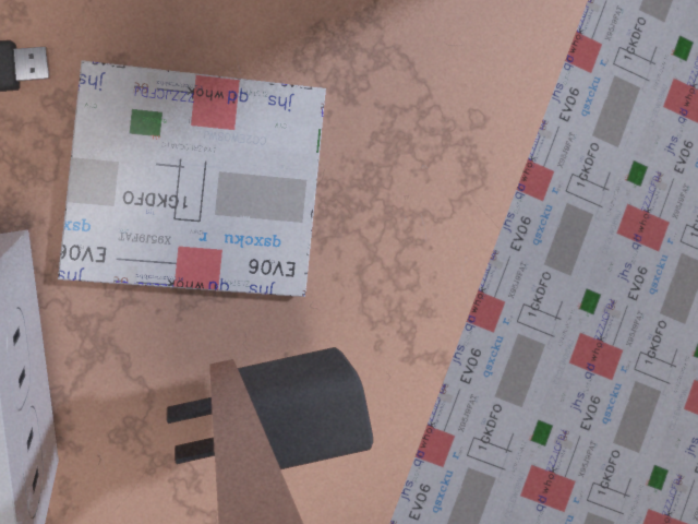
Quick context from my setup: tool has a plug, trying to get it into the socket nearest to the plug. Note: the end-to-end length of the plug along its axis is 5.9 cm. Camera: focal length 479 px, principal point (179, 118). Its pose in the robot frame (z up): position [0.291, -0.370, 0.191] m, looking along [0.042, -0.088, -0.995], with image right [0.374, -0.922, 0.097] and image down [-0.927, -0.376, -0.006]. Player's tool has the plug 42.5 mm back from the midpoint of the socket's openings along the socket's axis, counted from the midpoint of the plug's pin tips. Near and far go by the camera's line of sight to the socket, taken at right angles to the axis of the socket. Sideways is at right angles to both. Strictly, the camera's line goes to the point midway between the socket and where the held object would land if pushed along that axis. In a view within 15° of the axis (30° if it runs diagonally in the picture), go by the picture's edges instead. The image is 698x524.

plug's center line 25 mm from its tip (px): (249, 417)
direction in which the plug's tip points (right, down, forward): [-0.98, 0.20, -0.02]
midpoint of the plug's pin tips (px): (170, 435)

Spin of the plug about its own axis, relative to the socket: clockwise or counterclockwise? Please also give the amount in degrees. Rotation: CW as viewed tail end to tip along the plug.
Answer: 0°

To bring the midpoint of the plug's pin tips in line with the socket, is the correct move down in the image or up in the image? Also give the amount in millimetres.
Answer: up, 1 mm

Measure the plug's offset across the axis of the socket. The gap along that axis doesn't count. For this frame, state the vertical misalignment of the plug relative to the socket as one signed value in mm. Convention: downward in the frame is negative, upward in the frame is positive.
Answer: -1 mm

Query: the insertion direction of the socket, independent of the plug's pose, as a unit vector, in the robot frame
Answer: [-0.49, 0.87, 0.00]
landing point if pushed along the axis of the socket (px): (32, 462)
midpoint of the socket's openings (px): (32, 459)

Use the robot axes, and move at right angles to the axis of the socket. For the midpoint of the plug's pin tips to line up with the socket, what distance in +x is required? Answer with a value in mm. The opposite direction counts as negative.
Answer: 0

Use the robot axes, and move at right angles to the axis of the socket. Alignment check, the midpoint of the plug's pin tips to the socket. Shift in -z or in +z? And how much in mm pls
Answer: -z, 1 mm

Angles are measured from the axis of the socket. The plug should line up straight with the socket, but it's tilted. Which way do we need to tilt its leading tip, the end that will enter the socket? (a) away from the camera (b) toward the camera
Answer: b

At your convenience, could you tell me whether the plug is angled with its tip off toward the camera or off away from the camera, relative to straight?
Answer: Away
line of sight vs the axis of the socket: 76°

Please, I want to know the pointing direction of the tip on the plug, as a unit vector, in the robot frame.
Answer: [-0.55, 0.83, -0.07]

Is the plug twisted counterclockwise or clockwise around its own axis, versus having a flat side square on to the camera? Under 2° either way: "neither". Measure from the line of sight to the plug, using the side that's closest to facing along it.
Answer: counterclockwise

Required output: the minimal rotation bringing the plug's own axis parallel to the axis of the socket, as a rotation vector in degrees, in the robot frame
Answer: [4, 2, -4]

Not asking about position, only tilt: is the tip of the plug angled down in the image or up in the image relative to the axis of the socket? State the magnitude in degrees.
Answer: down, 1°
